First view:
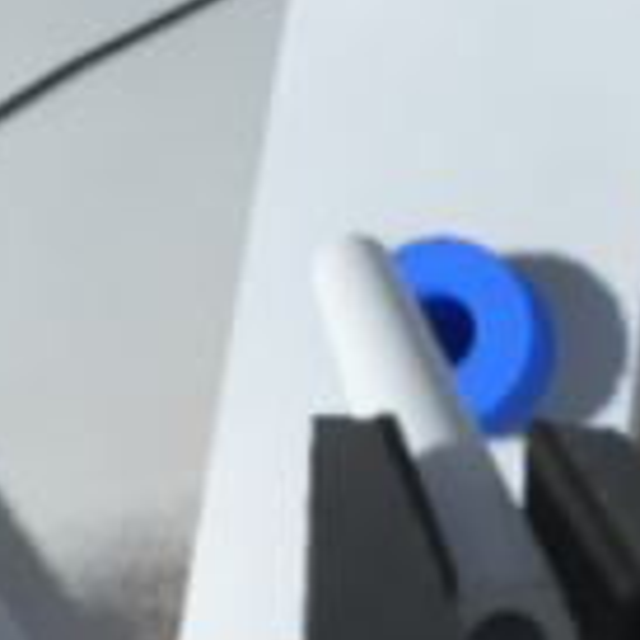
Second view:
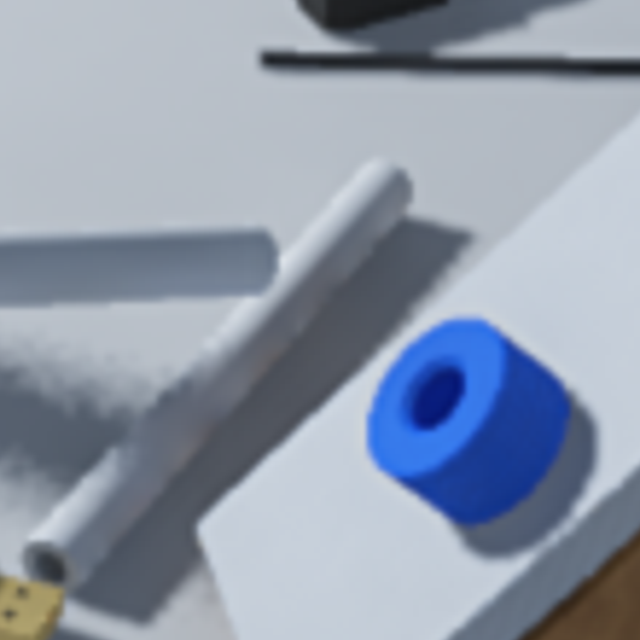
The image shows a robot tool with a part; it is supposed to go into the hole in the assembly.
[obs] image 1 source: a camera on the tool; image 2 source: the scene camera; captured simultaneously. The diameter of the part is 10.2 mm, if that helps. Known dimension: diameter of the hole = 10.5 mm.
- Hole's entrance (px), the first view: [437, 330]
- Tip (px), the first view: [355, 275]
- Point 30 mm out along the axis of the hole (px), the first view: [374, 288]
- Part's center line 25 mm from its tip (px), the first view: [375, 325]
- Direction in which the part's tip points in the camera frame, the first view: [0.03, -0.11, 0.99]
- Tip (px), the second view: [253, 259]
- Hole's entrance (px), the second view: [433, 394]
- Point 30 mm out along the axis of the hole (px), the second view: [291, 289]
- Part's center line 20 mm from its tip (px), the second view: [148, 263]
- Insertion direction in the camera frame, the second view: [0.69, 0.55, 0.47]
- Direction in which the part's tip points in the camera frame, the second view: [0.74, 0.04, 0.68]
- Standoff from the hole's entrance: 38.1 mm
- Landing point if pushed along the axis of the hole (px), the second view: [433, 394]
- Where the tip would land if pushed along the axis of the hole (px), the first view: [437, 329]
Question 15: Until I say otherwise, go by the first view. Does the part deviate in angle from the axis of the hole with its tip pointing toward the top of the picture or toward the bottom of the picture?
Up
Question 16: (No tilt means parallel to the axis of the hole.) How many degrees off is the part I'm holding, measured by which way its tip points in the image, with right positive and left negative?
-20°
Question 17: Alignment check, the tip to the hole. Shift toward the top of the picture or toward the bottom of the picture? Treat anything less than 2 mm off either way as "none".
none
